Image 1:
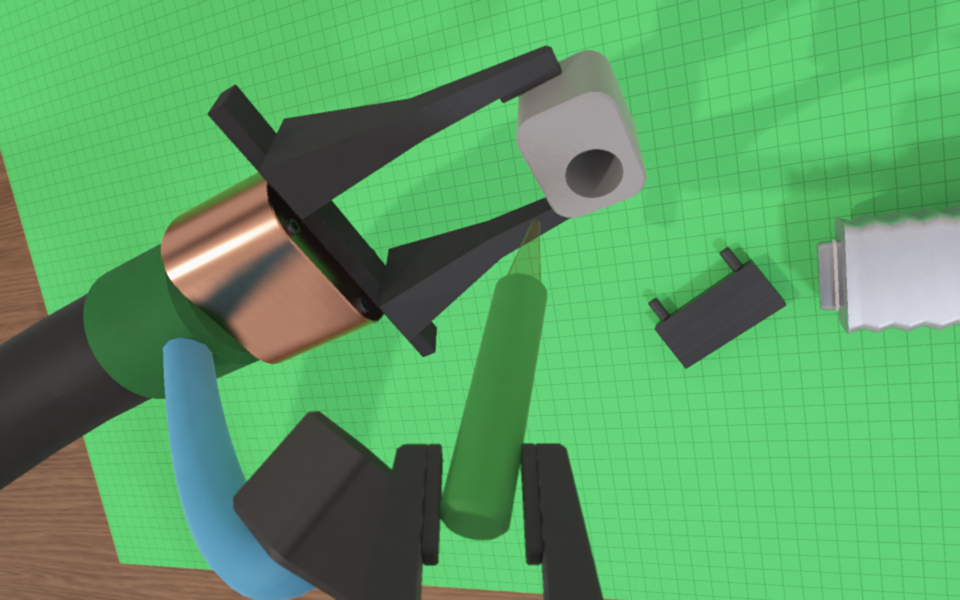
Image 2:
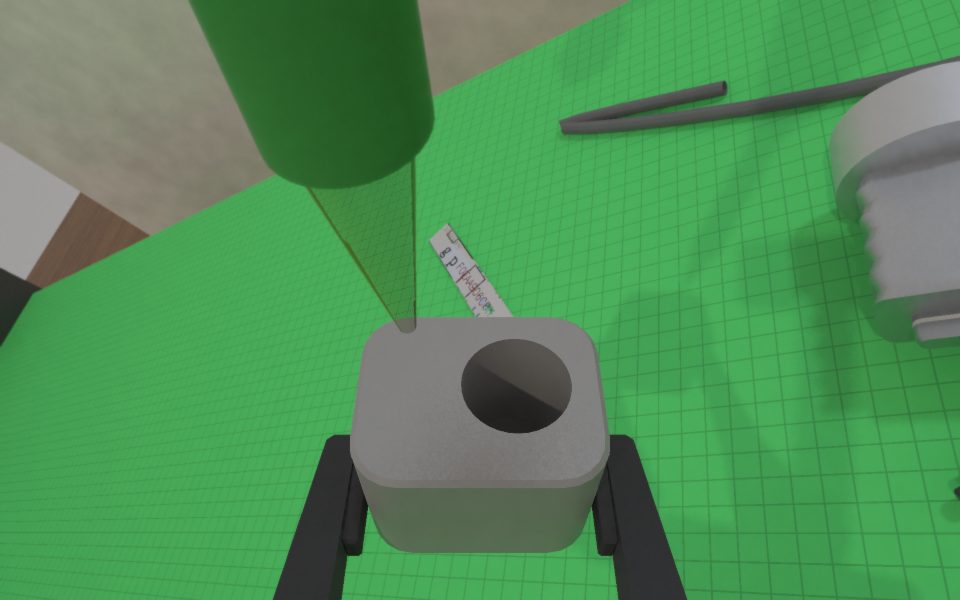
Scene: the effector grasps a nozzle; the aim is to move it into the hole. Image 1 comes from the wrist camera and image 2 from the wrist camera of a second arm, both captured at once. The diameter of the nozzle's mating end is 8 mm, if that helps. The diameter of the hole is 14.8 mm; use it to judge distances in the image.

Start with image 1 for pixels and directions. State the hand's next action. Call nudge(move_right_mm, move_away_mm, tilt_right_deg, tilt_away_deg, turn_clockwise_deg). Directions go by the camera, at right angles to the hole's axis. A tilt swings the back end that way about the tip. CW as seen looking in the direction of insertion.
nudge(14.4, 6.7, 7, 1, 0)
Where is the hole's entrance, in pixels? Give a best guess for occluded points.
(594, 174)
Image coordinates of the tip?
(535, 222)
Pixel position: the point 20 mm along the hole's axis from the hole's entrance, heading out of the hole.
(599, 222)
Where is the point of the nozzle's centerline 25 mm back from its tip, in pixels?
(519, 299)
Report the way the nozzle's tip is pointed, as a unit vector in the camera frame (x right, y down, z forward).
[0.19, -0.68, 0.70]
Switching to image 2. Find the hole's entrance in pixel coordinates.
(516, 383)
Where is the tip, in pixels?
(407, 326)
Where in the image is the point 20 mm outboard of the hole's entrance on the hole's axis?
(524, 284)
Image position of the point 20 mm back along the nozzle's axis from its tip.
(358, 162)
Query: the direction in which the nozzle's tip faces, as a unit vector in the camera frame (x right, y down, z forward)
[0.06, 0.55, 0.83]
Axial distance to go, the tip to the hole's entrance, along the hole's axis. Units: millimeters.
27 mm
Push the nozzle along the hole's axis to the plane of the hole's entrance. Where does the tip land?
(427, 461)
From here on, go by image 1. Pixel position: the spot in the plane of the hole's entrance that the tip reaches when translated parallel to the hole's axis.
(535, 156)
